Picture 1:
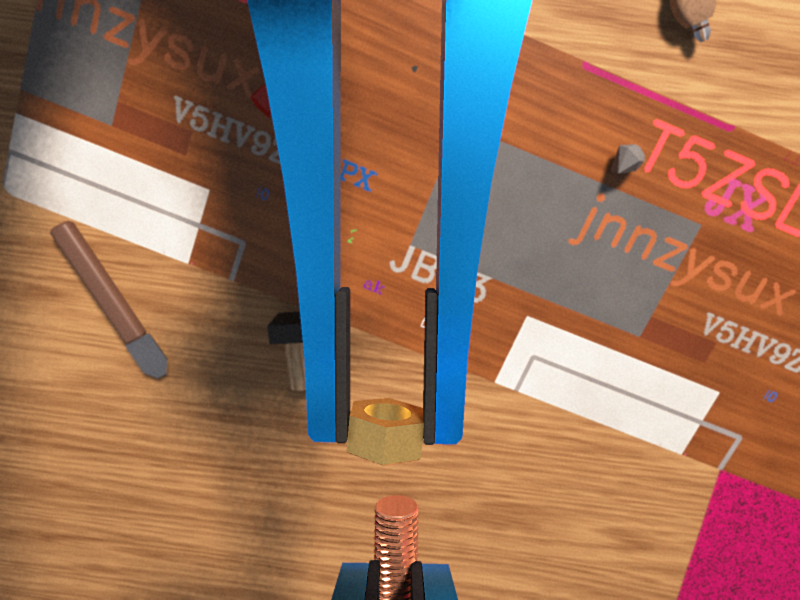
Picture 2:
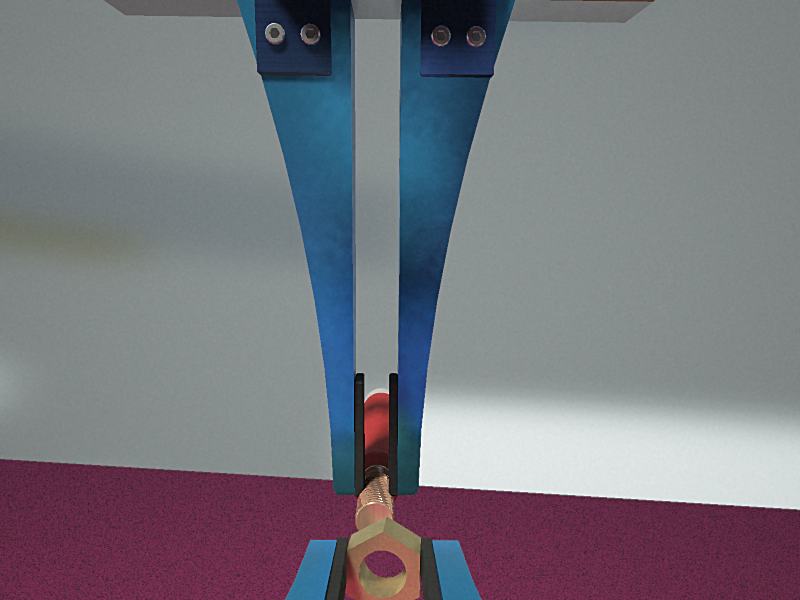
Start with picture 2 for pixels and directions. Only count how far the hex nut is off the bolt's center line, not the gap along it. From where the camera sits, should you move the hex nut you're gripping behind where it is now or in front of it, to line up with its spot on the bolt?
In front
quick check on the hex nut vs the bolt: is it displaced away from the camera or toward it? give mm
away from the camera, 2.8 mm
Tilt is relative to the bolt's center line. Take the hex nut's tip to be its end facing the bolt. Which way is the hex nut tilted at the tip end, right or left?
Right
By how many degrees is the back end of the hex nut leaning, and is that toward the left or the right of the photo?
5°, toward the left.
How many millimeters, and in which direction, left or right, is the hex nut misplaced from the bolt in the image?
3.0 mm, right
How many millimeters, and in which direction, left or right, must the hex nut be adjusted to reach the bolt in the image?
3.0 mm, left
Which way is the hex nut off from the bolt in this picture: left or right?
right
